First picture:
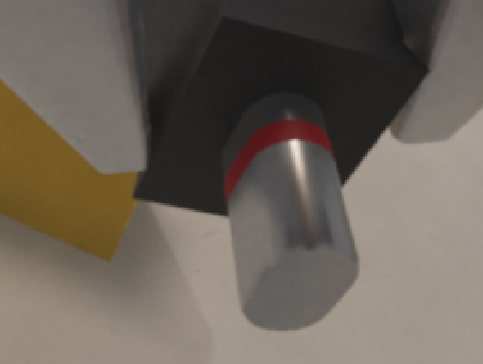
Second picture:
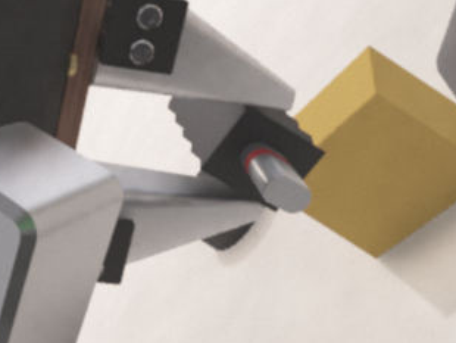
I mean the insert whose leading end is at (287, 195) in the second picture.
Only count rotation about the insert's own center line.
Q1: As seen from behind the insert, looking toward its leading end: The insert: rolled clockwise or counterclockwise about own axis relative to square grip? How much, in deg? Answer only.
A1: 22° counterclockwise
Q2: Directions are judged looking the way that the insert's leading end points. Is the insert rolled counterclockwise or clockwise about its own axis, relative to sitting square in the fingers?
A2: counterclockwise
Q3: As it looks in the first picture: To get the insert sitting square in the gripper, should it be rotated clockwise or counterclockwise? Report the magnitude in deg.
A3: 22° counterclockwise
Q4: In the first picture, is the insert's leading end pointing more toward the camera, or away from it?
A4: toward
